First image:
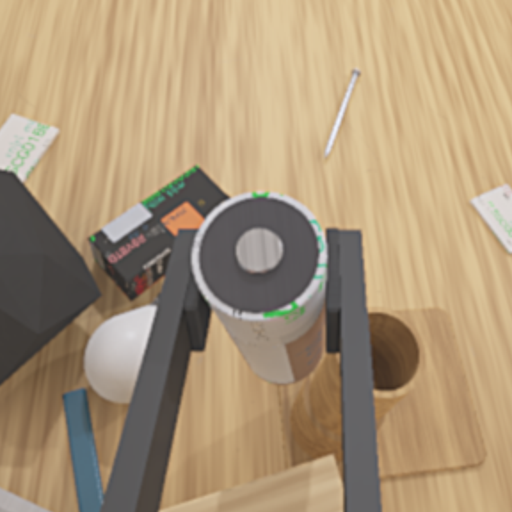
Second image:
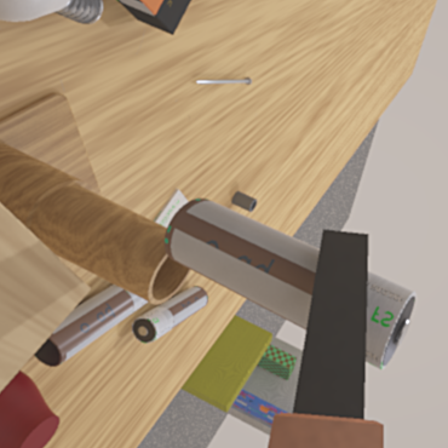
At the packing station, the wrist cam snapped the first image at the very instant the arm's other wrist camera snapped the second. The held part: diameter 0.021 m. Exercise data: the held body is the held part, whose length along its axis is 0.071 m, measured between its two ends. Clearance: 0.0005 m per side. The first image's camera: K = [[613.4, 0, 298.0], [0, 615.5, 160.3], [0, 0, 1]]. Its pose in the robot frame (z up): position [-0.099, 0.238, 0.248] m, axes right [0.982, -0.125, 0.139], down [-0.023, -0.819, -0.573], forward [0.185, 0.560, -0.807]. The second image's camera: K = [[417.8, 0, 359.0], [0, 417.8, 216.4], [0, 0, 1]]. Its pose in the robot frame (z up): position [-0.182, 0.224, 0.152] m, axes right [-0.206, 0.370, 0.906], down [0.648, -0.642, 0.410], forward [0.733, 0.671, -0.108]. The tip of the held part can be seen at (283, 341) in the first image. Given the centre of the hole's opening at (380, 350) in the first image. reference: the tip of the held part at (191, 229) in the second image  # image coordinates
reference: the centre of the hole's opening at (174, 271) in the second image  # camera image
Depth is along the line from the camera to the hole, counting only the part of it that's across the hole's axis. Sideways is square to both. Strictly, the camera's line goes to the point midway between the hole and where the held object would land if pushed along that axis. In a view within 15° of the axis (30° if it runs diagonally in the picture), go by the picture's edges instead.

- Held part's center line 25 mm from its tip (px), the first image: (277, 319)
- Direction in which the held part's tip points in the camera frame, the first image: [0.03, 0.46, 0.89]
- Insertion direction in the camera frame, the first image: [-0.14, 0.57, 0.81]
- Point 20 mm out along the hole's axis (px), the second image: (223, 295)
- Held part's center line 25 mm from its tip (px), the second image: (257, 261)
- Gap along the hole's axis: 9 mm
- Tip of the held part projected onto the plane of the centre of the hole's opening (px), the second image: (166, 217)
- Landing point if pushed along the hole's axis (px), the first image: (279, 353)
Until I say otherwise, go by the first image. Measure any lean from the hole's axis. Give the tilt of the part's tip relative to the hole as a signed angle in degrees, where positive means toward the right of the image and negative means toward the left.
+4.4°
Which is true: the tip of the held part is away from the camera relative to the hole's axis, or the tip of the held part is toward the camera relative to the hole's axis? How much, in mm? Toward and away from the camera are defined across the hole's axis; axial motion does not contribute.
16 mm toward
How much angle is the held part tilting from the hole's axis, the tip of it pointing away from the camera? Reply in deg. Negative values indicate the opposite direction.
+11.9
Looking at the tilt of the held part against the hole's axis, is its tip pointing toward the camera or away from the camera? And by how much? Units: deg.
11.9° away
